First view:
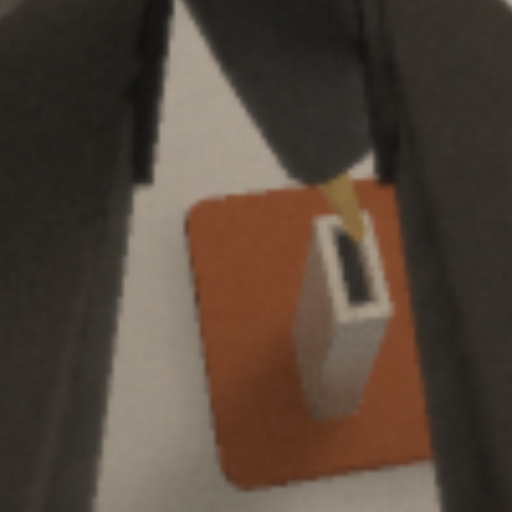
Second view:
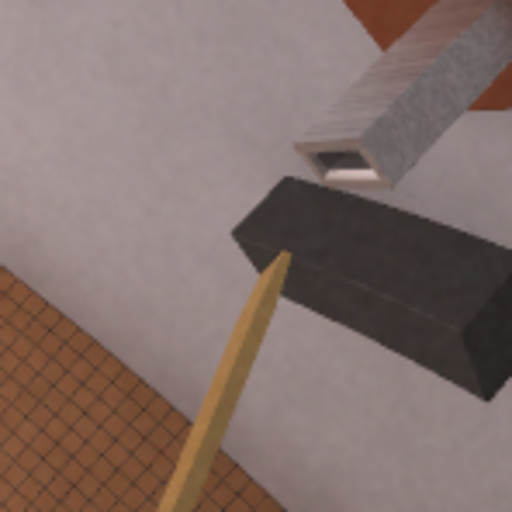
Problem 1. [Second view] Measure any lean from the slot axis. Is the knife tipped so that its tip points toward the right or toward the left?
Its tip points toward the left.
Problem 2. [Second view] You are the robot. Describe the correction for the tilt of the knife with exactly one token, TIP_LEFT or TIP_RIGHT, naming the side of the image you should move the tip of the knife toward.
TIP_RIGHT
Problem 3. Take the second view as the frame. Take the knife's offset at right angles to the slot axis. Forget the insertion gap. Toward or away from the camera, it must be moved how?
Toward the camera
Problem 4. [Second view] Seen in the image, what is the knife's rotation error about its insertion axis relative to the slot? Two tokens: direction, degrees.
anticlockwise 22
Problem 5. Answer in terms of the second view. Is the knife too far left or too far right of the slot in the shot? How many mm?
Right, 3 mm
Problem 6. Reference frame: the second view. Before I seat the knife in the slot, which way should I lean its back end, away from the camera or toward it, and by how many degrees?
Away from the camera, by 9 degrees.
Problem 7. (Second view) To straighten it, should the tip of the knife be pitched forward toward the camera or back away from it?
The tip should be pitched forward toward the camera.
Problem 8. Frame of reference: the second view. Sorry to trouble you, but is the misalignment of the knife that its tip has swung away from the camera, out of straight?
Yes
